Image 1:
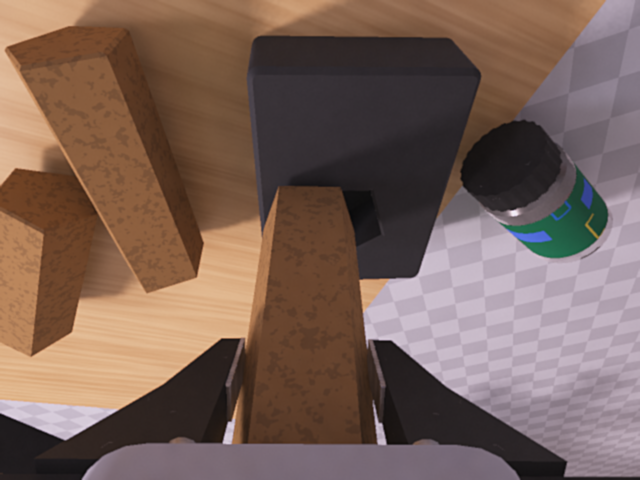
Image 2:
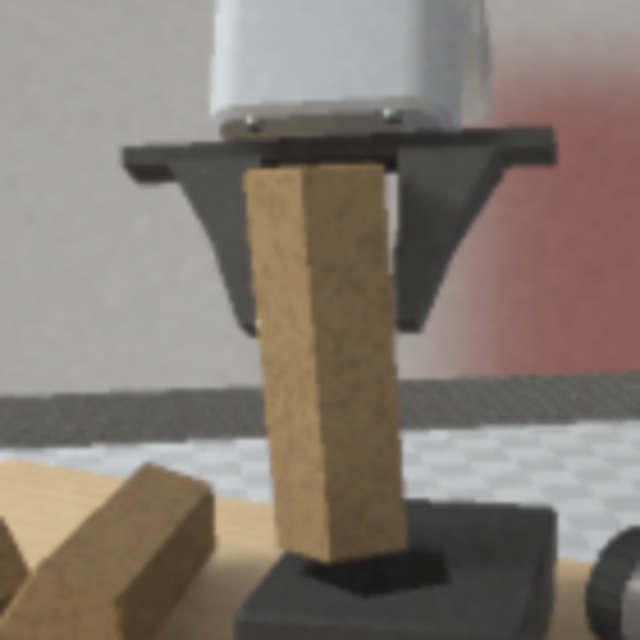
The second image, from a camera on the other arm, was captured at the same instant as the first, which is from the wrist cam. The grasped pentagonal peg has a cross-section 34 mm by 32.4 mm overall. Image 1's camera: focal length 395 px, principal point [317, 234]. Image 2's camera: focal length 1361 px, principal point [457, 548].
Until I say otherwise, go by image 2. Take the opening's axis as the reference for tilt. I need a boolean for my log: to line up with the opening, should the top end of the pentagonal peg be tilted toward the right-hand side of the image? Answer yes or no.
yes

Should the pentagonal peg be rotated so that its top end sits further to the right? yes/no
yes

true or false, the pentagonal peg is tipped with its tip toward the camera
true

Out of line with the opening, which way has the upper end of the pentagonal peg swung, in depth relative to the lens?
Away from the lens

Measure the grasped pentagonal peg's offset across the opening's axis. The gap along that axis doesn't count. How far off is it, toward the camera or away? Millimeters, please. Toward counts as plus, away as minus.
-9.3 mm

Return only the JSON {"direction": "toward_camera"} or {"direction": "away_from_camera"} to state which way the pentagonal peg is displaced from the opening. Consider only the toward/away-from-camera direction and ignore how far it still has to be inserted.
{"direction": "away_from_camera"}
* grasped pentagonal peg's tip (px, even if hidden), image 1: [309, 217]
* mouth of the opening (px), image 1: [335, 225]
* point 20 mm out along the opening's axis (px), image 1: [341, 264]
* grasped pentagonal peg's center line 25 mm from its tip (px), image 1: [308, 266]
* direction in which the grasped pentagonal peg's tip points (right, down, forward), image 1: [0.00, -0.66, 0.75]
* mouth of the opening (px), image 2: [381, 567]
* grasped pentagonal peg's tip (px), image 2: [347, 545]
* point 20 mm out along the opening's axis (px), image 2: [380, 492]
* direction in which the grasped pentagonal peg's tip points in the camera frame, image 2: [0.05, 0.96, 0.29]
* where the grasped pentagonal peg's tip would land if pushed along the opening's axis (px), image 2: [347, 556]
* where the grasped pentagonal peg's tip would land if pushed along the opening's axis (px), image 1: [308, 212]

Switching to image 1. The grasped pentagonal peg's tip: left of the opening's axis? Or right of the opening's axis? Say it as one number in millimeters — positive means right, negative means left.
-9.6
